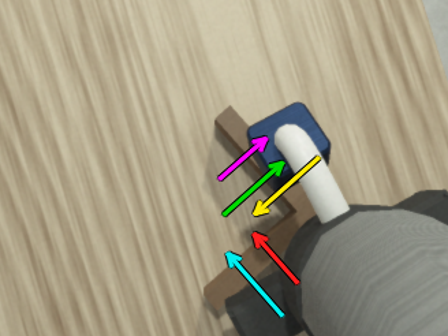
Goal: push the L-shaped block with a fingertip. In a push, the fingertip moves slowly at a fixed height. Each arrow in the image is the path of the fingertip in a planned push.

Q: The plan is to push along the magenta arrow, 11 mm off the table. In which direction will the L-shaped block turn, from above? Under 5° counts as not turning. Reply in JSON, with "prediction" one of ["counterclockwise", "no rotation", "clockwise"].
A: {"prediction": "clockwise"}
